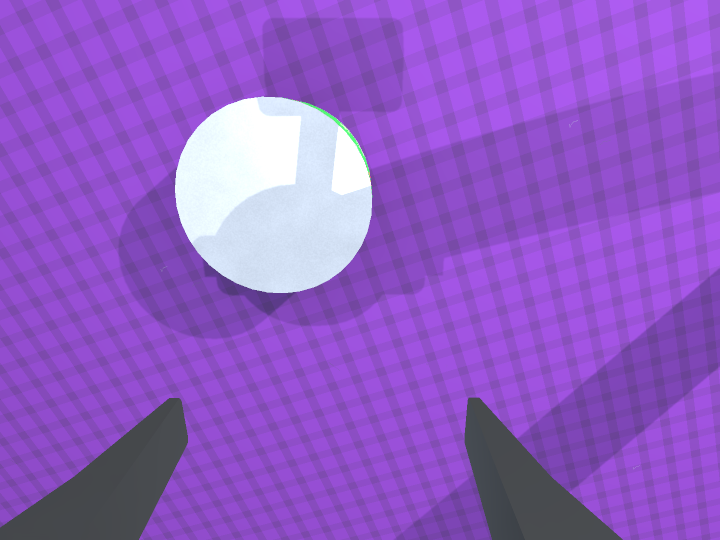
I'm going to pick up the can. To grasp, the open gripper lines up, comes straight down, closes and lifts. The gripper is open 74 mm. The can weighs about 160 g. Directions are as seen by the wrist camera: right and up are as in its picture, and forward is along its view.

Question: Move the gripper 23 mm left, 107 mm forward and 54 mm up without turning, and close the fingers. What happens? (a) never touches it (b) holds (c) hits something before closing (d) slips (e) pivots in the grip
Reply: c

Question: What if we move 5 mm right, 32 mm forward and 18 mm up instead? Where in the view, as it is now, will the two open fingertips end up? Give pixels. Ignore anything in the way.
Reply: (237, 334) and (457, 333)

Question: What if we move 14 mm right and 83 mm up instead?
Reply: (237, 105) and (518, 101)

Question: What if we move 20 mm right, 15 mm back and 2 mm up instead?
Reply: (245, 431) and (570, 431)

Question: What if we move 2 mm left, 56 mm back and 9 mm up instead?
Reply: (3, 494) and (559, 494)

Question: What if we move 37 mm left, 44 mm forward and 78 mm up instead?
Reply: (132, 163) and (333, 161)

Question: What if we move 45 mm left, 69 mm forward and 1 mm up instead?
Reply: (144, 360) and (318, 359)

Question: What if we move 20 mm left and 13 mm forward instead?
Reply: (134, 403) and (385, 403)

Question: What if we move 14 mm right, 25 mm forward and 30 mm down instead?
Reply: (259, 485) and (489, 485)
